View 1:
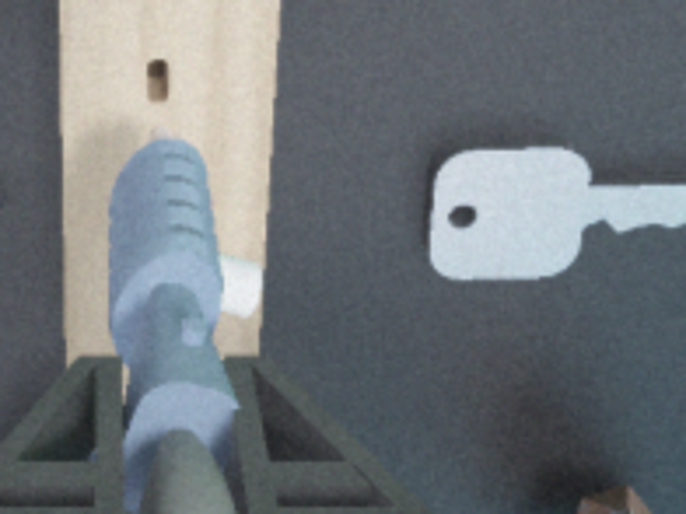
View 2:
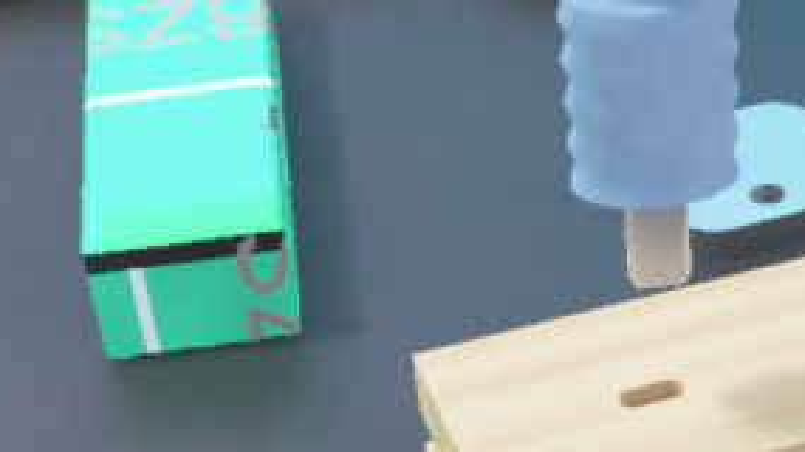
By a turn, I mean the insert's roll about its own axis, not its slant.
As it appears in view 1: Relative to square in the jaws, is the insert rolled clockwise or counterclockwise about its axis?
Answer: Clockwise
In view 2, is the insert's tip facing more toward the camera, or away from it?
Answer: Away
